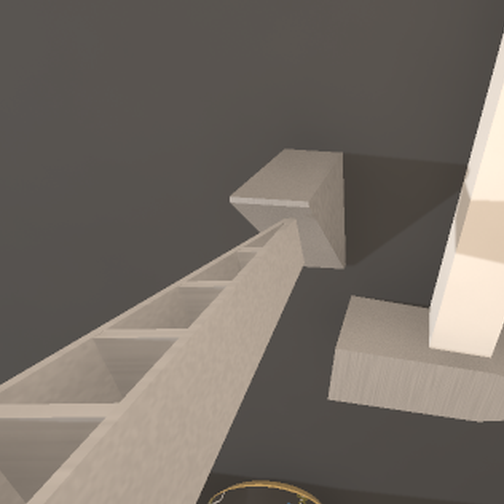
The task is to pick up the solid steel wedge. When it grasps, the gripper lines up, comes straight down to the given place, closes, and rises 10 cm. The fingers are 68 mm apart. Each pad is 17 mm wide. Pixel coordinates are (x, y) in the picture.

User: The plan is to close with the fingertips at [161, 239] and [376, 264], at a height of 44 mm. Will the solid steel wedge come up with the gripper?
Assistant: No.
